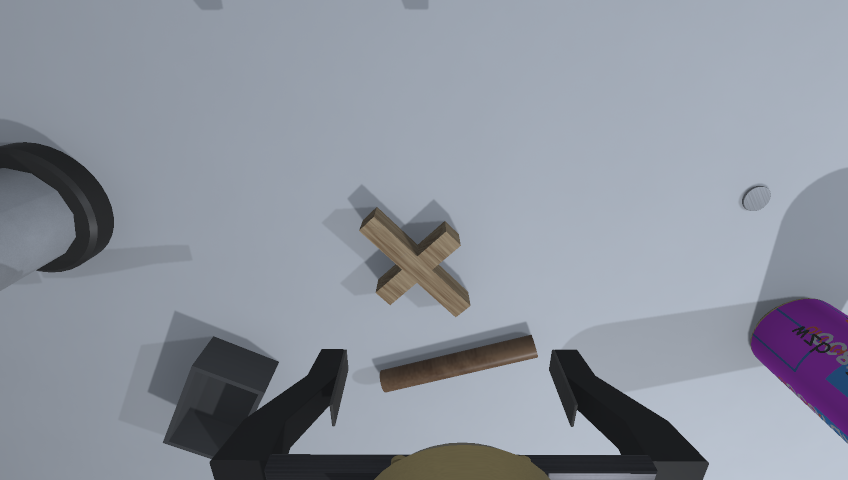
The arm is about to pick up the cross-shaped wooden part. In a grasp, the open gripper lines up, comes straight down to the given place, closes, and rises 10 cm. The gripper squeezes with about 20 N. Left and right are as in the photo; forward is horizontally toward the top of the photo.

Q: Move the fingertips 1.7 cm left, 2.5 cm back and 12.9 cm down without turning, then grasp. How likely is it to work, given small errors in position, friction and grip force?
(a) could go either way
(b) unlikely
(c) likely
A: c

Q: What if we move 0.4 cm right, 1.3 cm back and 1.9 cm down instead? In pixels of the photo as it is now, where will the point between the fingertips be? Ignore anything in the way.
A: (454, 354)

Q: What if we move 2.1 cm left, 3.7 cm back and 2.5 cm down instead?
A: (403, 383)

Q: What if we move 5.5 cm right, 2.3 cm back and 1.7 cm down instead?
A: (560, 374)

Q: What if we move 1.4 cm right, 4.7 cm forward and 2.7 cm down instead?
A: (481, 231)

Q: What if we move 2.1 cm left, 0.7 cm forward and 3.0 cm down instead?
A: (402, 306)

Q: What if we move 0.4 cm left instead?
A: (438, 359)

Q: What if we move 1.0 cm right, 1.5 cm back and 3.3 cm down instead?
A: (463, 338)

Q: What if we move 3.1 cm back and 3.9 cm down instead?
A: (443, 356)
